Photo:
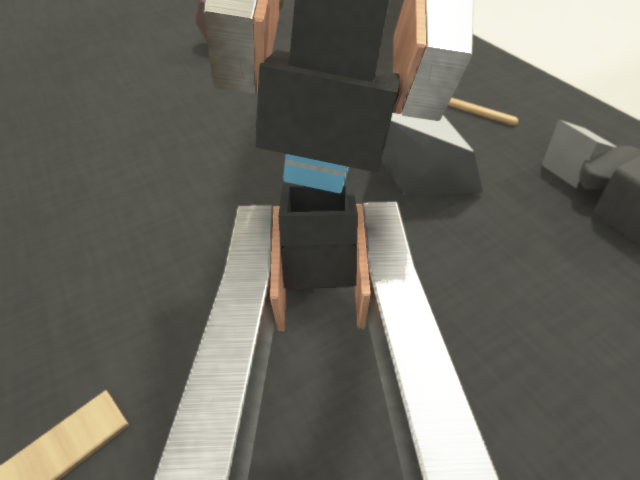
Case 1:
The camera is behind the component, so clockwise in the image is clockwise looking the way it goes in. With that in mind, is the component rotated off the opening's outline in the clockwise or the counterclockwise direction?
It's rotated off in the clockwise direction.

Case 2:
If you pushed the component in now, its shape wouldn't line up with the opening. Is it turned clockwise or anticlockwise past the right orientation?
It's turned clockwise past it.

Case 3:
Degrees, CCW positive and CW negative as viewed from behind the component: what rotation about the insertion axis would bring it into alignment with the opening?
11°

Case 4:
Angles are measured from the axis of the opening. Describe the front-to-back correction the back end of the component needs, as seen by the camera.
Leaning away from the camera

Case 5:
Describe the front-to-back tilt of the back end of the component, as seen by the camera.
Leaning toward the camera

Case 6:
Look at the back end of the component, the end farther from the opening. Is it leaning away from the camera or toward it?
Toward it

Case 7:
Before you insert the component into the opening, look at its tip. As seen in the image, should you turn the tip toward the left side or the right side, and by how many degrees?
The right side, 9 degrees

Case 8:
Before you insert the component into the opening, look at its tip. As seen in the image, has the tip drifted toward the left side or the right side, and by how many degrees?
The left side, 9 degrees

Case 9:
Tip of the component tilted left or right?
Left

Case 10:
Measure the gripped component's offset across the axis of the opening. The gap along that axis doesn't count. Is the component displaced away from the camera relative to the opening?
No

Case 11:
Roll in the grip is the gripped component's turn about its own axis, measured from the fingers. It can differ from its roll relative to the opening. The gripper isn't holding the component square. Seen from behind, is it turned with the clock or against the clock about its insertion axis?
It's turned with the clock.
